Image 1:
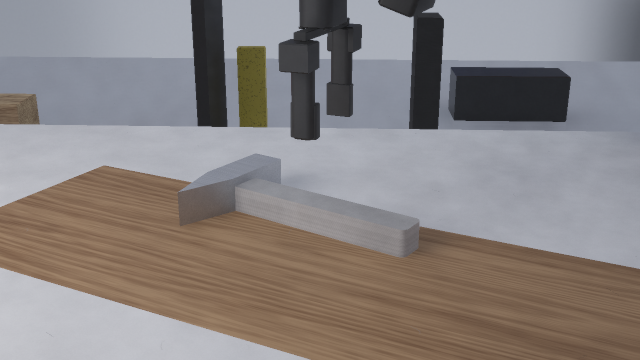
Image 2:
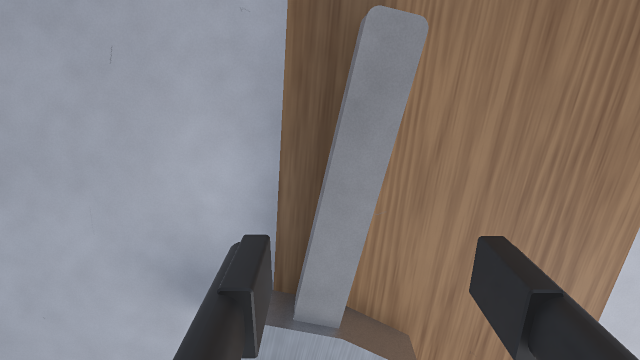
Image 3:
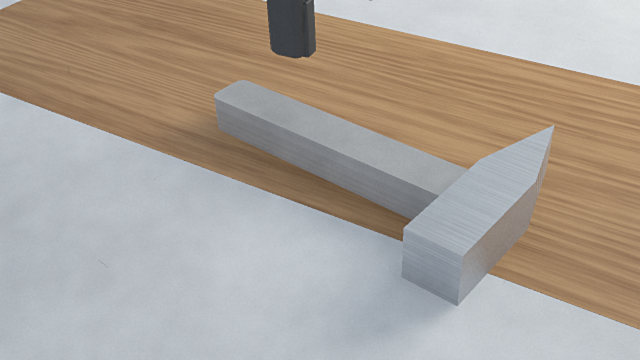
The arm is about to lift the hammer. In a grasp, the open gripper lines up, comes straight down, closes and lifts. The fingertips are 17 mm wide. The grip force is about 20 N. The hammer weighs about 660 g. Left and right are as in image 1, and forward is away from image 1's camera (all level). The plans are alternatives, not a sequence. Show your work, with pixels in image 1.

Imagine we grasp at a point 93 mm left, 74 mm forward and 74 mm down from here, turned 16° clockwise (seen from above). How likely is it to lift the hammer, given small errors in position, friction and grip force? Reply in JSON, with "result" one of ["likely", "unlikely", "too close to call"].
Open fingertips: (193, 192) and (243, 174)
Their height above the table: 12 mm
Way in: a finger hits the hammer at (251, 155).
Answer: {"result": "unlikely"}

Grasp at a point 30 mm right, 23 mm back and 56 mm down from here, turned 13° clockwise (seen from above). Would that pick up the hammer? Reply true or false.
Open fingertips: (340, 217) and (382, 193)
Their height above the table: 29 mm
Way in: clear.
Between the pads: nothing. They close 7 mm short of it.
Answer: false

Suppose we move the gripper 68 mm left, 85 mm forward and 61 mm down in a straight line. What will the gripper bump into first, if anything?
Path of the gripper's tip: (323, 125) to (247, 165)
Height above the table: 85 mm to 24 mm
After 116 mm, a finger hits the hammer at (244, 174).
Answer: The hammer

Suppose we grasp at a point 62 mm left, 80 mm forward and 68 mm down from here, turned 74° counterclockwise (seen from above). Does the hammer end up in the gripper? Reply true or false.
Open fingertips: (229, 168) and (278, 182)
Their height above the table: 17 mm
Way in: clear.
The fingers overlap it by 12 mm from their tips.
Width at the pads: 30 mm
Once gripped, the pads press on it head-on.
Weight: about 660 g
Center of mass: (242, 187), 26 mm horizontally from the middle of where it's gripped
The pads can hold that.
Answer: true

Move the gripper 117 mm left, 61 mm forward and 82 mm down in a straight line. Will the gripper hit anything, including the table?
Path of the gripper's tip: (323, 125) to (189, 196)
Height above the table: 85 mm to 4 mm
After 108 mm, a finger hits the hammer at (198, 186).
Answer: Yes

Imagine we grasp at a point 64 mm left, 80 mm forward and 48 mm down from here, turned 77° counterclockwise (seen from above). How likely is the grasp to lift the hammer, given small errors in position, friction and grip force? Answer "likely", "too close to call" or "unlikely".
Open fingertips: (225, 147) and (277, 160)
Their height above the table: 37 mm
Way in: clear.
Between the pads: nothing. They close 7 mm short of it.
Answer: unlikely

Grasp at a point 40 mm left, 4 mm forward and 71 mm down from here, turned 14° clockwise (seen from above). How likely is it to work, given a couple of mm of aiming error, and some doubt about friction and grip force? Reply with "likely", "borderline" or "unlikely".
Open fingertips: (247, 221) and (296, 198)
Their height above the table: 15 mm
Way in: a finger hits the hammer at (289, 186).
Answer: unlikely

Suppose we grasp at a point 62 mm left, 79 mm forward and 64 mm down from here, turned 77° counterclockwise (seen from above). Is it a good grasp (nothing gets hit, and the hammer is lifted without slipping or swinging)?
Open fingertips: (227, 164) and (279, 178)
Their height above the table: 21 mm
Way in: clear.
The fingers overlap it by 8 mm from their tips.
Width at the pads: 29 mm
Once gripped, the pads press on it head-on.
Weight: about 660 g
Center of mass: (242, 187), 25 mm horizontally from the middle of where it's gripped
The pads can hold that.
Answer: Yes
